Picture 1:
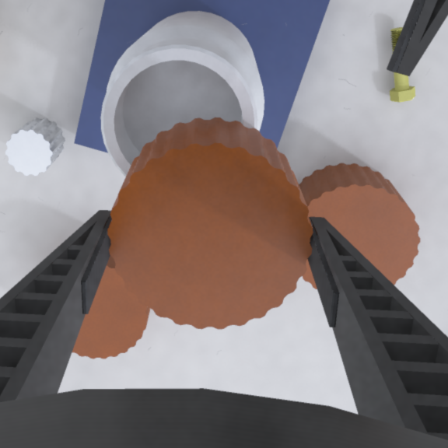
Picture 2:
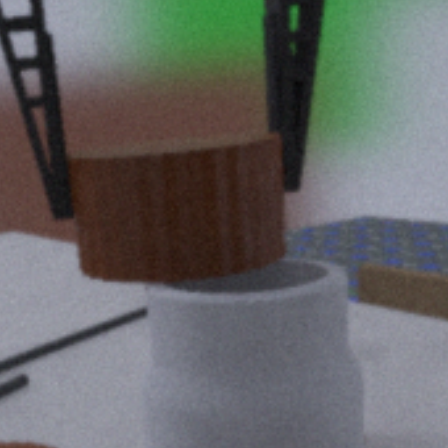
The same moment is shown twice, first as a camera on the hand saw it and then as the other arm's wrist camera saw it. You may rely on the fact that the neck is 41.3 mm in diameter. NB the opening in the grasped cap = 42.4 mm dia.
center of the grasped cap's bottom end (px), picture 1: (209, 202)
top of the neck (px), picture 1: (177, 125)
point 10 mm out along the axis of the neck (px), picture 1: (174, 135)
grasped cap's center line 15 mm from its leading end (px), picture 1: (208, 223)
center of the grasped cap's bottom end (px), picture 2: (182, 259)
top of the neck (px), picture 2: (244, 275)
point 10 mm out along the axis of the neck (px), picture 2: (241, 227)
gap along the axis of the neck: 1.0 mm
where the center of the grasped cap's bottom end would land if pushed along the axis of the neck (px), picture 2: (182, 263)
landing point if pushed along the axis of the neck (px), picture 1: (209, 201)

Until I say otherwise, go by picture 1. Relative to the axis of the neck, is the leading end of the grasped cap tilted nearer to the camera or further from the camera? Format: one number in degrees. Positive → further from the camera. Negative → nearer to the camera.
1

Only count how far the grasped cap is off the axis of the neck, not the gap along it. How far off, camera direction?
19.5 mm too far from the camera.

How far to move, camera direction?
19.5 mm toward the camera.

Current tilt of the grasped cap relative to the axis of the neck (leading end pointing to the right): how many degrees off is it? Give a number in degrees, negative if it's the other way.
-1

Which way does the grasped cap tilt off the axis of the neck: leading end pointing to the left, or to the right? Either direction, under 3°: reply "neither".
neither
